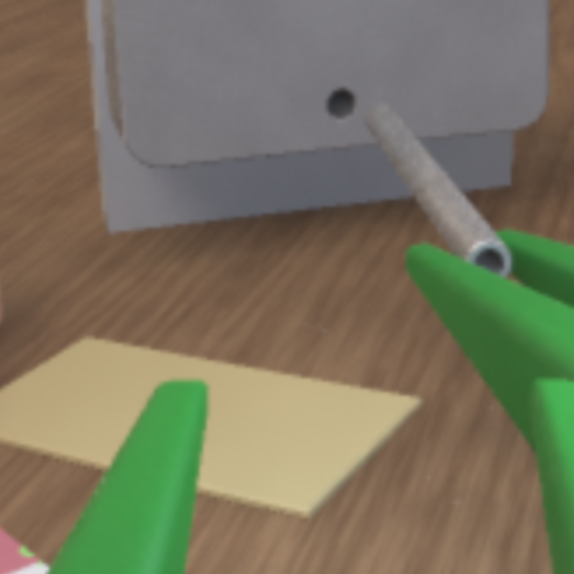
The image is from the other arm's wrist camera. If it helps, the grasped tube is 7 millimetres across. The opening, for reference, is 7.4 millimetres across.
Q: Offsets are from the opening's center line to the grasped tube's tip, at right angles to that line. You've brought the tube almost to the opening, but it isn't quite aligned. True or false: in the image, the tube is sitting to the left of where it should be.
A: False
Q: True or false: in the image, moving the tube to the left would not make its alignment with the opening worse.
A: True
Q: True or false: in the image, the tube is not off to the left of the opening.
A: True
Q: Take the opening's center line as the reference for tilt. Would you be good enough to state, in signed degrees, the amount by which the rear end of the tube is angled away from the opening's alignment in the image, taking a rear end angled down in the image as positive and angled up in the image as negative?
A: -3°
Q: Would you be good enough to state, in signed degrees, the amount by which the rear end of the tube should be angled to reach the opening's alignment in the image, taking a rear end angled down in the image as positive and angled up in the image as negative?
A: +3°
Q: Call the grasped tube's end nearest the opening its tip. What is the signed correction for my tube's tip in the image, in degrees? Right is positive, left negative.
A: -9°
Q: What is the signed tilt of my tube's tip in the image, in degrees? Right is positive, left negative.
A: 9°
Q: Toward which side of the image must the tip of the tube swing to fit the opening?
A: Left
